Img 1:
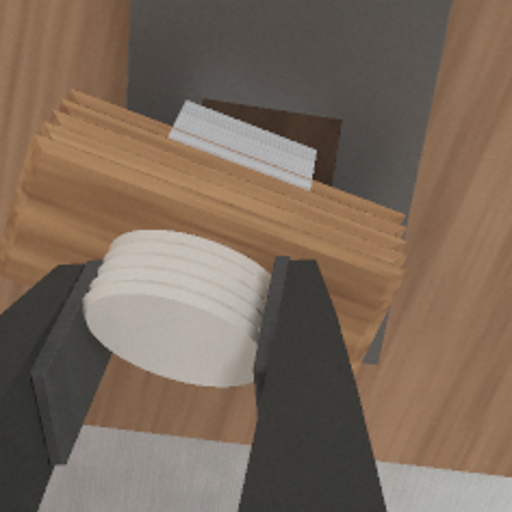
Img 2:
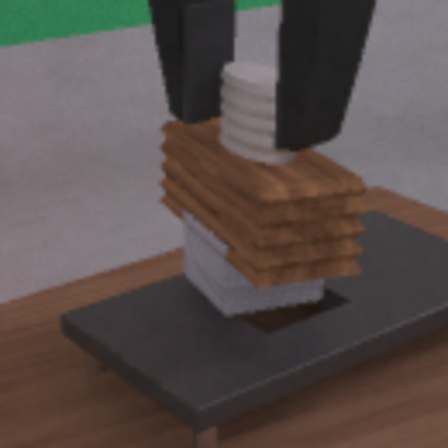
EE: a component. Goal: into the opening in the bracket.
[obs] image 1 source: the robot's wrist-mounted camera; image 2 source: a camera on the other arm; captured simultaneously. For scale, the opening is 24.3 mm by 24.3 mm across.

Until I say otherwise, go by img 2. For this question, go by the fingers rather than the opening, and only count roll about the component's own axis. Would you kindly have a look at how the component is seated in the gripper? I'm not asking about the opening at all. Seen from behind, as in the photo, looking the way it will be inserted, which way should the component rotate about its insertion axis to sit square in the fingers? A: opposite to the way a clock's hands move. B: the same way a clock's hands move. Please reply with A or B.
A
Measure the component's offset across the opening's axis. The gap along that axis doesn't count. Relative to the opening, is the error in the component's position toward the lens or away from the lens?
Away from the lens
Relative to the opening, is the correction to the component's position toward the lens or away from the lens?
Toward the lens
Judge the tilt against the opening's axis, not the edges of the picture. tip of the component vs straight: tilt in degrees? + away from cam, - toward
-2.3°
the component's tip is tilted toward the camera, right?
yes
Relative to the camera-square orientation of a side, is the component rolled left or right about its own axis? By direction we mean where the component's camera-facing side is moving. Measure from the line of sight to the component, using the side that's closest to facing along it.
right
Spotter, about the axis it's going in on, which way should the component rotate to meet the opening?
Counterclockwise
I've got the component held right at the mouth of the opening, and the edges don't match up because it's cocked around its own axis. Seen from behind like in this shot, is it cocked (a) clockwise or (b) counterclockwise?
a
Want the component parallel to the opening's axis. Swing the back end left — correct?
yes
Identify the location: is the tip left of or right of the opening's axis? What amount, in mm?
left, 5.6 mm
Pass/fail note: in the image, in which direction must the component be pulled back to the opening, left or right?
Right
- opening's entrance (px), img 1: [265, 170]
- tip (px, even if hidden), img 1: [230, 179]
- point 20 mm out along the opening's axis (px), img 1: [251, 229]
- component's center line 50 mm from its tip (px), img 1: [177, 341]
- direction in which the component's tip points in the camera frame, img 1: [-0.02, -0.43, 0.90]
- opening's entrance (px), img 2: [276, 298]
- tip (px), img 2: [251, 288]
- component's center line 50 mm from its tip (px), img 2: [258, 73]
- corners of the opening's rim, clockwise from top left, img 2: [200, 295], [283, 266], [352, 301], [267, 334]
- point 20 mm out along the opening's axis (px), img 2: [275, 215]
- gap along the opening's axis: 1.0 mm
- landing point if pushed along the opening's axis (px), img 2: [251, 292]
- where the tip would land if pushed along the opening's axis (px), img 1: [231, 177]
